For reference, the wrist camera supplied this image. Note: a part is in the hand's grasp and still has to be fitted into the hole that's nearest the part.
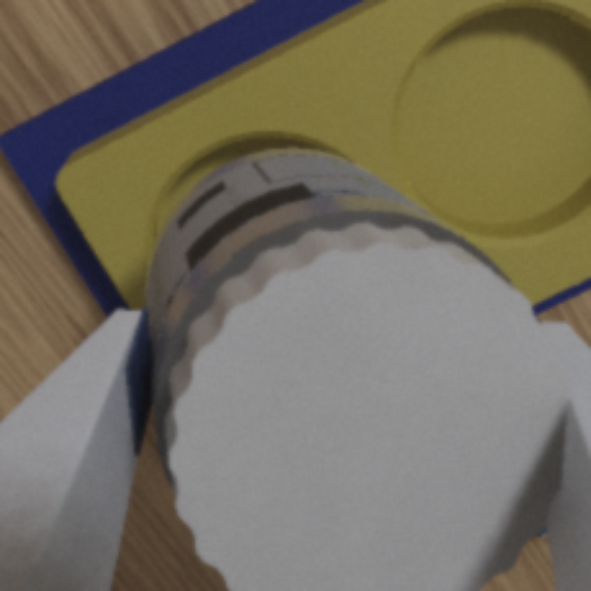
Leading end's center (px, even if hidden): (287, 285)
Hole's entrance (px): (269, 252)
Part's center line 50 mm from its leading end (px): (335, 369)
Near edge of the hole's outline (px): (260, 139)
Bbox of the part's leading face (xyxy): [156, 157, 412, 407]
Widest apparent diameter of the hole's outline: 234 px
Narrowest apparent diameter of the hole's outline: 219 px
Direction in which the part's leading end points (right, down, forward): [-0.18, -0.19, 0.96]
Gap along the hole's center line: 47.1 mm
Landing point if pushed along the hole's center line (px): (280, 215)

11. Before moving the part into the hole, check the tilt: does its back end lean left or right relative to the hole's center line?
Right

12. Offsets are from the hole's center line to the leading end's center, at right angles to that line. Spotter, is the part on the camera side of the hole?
Yes

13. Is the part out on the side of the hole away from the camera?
No

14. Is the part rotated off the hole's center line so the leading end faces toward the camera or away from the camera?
Away

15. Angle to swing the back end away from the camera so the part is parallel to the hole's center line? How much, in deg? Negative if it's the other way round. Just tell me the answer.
6
